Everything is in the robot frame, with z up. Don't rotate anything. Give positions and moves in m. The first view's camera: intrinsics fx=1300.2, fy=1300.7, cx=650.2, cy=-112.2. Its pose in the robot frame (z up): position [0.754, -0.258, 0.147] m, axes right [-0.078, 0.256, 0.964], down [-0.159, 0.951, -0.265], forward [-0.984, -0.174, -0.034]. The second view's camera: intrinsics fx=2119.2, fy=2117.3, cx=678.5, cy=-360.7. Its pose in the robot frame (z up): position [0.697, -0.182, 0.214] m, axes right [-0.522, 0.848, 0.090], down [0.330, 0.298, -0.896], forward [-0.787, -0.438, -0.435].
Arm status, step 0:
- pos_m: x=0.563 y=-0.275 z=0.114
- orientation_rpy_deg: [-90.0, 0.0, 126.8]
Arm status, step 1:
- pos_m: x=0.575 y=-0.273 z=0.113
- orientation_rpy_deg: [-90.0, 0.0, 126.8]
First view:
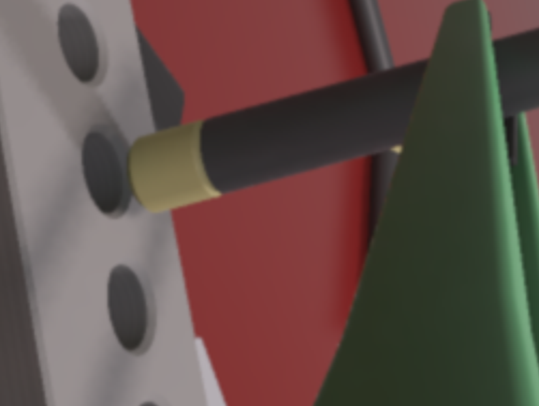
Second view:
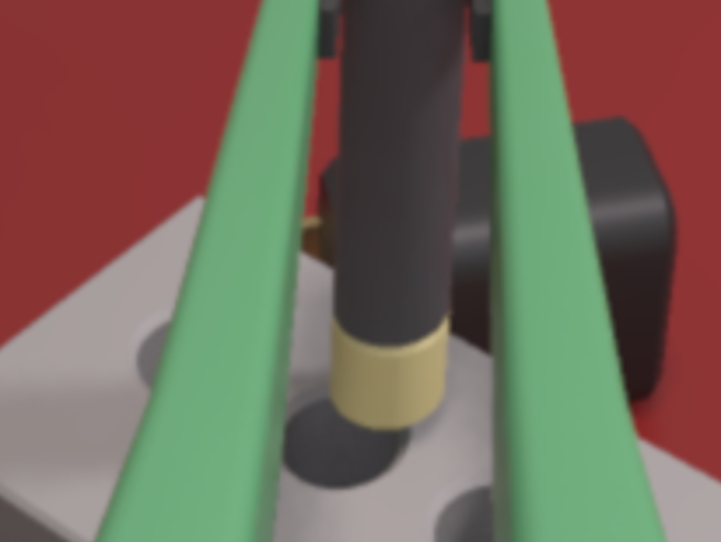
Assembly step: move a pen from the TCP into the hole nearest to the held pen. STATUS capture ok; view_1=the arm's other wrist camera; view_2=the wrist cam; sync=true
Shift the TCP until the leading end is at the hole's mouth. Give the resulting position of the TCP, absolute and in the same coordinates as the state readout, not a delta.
x=0.580 y=-0.275 z=0.111
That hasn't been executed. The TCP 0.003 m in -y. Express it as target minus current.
x=0.000 y=-0.003 z=0.000
